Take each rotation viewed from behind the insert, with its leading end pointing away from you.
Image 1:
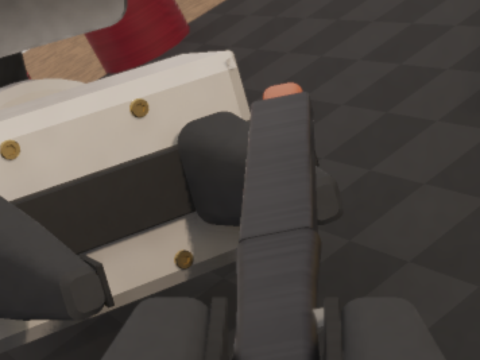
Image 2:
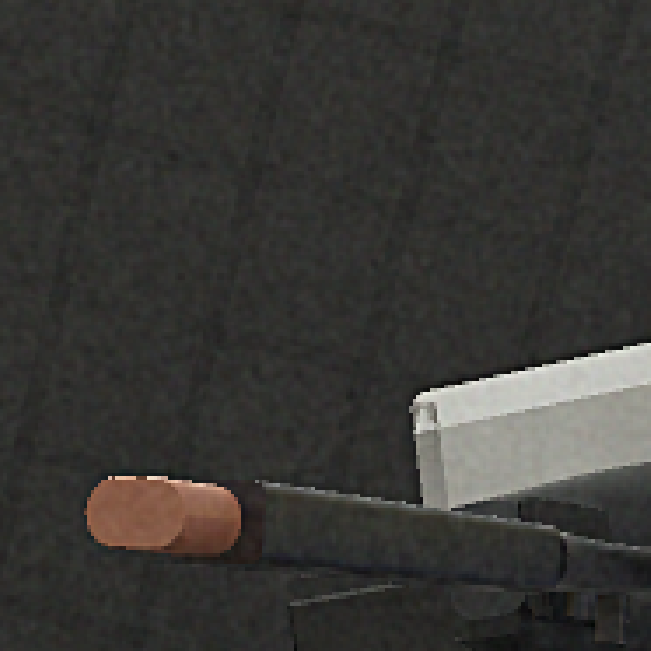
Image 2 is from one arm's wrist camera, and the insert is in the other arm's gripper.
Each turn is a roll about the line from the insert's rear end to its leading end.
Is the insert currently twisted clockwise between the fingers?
no
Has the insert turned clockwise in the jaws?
no
